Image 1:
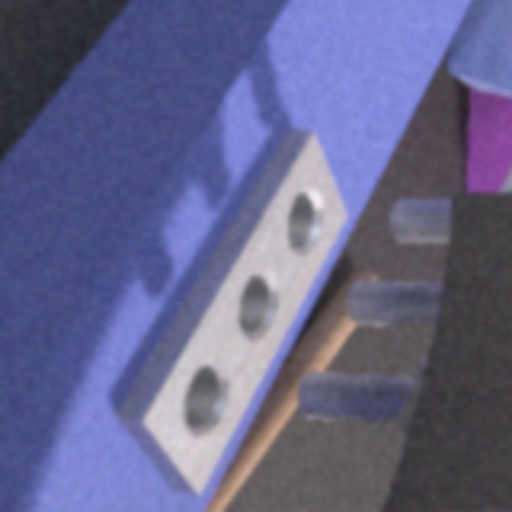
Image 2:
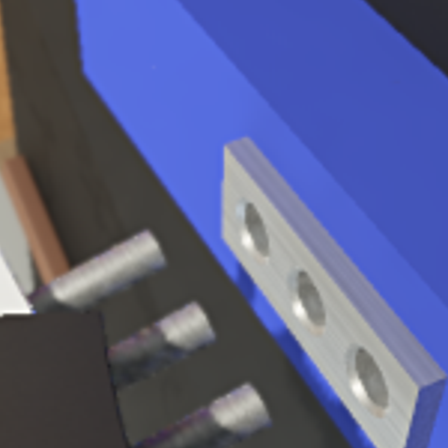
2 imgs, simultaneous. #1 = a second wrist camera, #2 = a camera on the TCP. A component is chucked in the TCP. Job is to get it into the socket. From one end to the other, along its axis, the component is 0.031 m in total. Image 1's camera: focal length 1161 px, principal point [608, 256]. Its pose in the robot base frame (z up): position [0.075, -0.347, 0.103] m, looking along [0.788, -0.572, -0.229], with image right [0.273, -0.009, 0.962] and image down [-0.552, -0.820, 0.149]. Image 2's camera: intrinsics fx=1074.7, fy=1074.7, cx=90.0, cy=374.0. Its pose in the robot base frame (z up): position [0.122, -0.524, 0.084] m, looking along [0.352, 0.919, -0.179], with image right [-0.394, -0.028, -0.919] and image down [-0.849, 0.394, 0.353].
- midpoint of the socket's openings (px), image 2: [306, 301]

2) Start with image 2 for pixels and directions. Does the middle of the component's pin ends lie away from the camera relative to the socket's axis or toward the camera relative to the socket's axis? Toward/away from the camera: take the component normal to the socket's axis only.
away

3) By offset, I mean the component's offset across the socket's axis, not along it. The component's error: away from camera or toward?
Away from the camera.
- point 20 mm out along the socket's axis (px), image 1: [432, 335]
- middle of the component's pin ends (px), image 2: [204, 322]

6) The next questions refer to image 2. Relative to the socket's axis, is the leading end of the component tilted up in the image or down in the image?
up
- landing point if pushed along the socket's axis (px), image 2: [294, 287]
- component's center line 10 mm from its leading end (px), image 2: [122, 366]

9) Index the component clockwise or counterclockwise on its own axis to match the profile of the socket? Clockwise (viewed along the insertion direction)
counterclockwise

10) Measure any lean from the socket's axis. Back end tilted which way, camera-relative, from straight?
Away from the camera.

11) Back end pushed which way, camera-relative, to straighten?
Toward the camera.
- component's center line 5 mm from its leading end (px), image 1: [400, 303]
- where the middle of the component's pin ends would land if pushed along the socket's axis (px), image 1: [268, 286]
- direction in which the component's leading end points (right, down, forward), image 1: [-0.92, -0.02, 0.38]
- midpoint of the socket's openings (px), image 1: [259, 304]

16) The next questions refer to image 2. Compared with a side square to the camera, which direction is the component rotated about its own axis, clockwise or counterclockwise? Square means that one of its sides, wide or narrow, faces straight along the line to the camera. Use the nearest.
counterclockwise

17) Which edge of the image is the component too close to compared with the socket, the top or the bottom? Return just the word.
top

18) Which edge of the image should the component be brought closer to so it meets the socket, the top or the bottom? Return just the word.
bottom
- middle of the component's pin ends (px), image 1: [359, 302]
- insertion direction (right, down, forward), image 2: [0.92, -0.35, 0.18]
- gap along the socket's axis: 10.8 mm
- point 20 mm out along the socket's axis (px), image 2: [135, 367]

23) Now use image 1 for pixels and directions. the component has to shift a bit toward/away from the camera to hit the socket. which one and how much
toward, 1.2 mm

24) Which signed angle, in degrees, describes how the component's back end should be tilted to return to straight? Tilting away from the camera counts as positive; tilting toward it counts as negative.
+10.2°
